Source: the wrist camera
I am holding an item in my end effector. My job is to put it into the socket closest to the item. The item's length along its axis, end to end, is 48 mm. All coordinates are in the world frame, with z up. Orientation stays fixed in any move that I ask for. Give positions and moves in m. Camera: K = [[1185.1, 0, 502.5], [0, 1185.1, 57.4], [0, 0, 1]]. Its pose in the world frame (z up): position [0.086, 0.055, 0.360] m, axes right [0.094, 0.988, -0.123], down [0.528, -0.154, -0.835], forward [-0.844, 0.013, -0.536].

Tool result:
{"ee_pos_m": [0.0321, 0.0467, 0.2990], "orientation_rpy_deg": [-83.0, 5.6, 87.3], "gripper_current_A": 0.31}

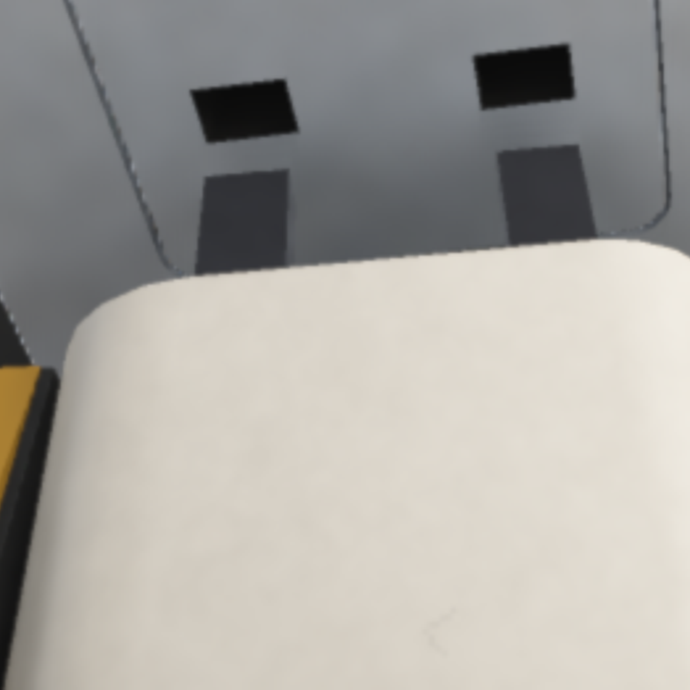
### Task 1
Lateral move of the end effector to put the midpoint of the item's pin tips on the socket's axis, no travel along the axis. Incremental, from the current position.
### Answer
[0.0000, -0.0002, 0.0047]
